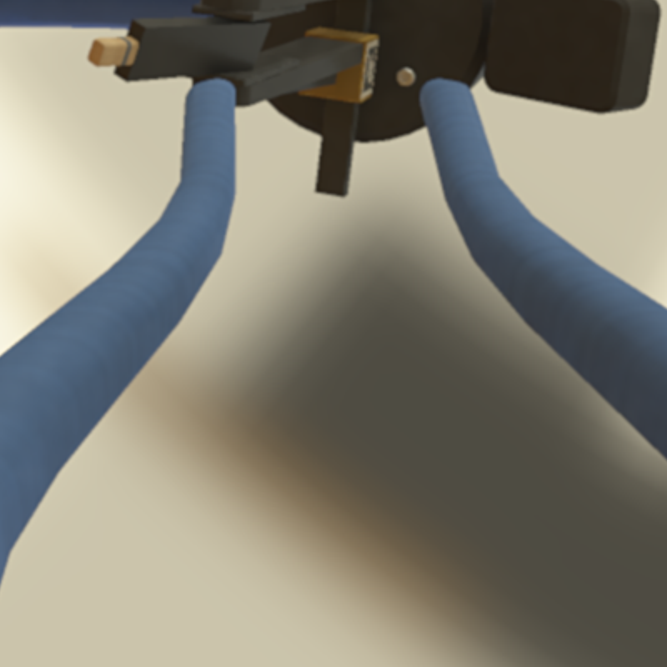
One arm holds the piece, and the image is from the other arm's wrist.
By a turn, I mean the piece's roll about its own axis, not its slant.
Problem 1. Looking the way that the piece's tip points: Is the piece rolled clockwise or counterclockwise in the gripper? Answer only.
counterclockwise
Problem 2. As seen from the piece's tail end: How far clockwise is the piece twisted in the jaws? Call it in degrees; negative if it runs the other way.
-17
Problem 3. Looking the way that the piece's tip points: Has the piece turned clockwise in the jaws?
no
